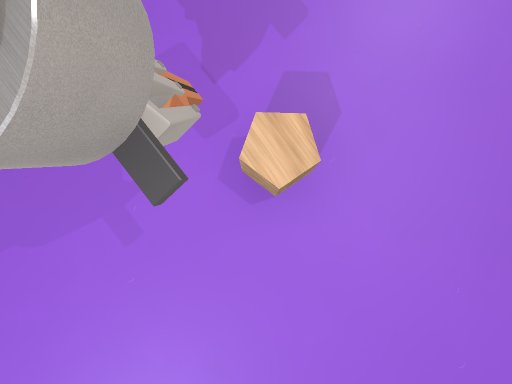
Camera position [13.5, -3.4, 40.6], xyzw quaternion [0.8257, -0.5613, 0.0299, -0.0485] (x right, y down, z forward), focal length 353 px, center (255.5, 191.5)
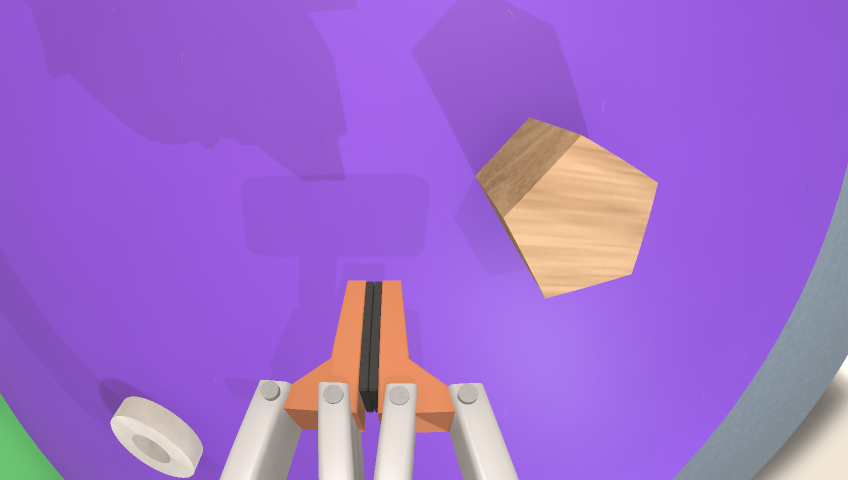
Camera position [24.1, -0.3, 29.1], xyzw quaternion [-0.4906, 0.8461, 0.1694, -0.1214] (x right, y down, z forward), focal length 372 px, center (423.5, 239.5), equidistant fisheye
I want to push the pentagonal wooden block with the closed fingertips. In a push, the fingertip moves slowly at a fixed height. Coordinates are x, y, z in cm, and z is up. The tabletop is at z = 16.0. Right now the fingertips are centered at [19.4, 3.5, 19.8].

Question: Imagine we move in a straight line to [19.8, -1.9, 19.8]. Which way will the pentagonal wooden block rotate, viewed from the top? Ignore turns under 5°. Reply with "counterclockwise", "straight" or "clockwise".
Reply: clockwise

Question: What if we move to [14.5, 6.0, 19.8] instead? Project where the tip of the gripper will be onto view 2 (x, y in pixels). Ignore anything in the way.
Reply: [393, 415]

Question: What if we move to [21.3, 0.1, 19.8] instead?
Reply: [450, 184]

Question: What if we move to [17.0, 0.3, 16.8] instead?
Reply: [488, 263]

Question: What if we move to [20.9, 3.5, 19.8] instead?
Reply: [348, 259]

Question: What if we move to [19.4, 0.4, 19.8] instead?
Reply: [470, 249]
